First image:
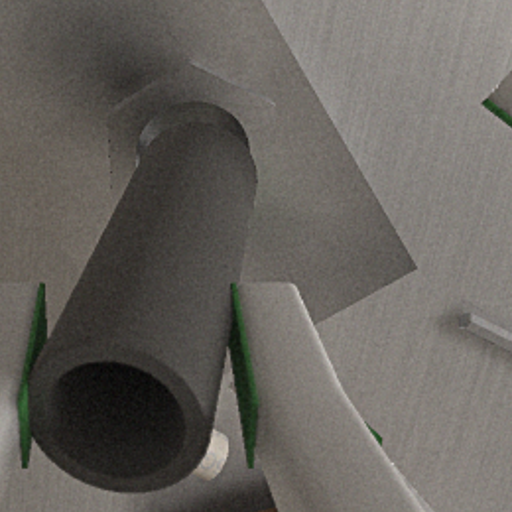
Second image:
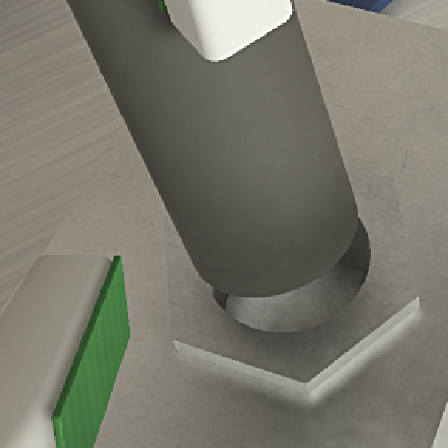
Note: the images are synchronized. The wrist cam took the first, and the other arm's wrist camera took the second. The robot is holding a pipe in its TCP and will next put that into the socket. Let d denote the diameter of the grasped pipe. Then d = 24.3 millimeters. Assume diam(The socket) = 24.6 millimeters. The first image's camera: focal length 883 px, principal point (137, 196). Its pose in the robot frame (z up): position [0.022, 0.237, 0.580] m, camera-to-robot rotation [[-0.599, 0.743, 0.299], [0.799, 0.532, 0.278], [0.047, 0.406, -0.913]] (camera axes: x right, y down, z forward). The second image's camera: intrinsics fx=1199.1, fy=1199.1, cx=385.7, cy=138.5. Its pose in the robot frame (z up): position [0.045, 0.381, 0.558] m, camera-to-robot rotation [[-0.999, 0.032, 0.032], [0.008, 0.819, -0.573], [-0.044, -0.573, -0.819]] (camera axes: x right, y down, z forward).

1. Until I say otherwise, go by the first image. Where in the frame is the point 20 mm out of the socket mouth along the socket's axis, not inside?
(203, 194)

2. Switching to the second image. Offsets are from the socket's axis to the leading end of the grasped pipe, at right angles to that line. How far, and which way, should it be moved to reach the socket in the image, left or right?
1.0 mm right

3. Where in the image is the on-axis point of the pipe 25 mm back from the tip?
(222, 98)

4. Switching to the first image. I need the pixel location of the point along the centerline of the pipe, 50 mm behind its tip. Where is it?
(154, 303)

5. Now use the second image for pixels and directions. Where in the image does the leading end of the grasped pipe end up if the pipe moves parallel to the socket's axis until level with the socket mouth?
(281, 260)

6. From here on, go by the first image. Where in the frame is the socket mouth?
(192, 156)

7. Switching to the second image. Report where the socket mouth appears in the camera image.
(287, 256)

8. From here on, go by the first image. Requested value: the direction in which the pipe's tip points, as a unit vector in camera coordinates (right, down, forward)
[0.19, -0.41, 0.89]

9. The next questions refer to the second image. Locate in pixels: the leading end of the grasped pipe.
(273, 228)

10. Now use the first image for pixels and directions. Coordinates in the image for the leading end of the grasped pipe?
(197, 178)

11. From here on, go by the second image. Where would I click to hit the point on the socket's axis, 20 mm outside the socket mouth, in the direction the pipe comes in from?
(270, 182)

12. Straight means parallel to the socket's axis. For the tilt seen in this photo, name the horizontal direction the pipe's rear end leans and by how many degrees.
Left, 6°

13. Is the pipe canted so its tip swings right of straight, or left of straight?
Right

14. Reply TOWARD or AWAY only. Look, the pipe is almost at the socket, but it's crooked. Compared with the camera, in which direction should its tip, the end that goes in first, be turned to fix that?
AWAY

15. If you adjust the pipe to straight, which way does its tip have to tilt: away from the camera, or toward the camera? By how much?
Away from the camera, 13 degrees

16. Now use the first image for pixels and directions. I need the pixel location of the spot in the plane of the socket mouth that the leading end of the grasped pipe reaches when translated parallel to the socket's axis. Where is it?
(193, 161)

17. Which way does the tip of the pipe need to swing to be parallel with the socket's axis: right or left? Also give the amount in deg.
Left, 13°
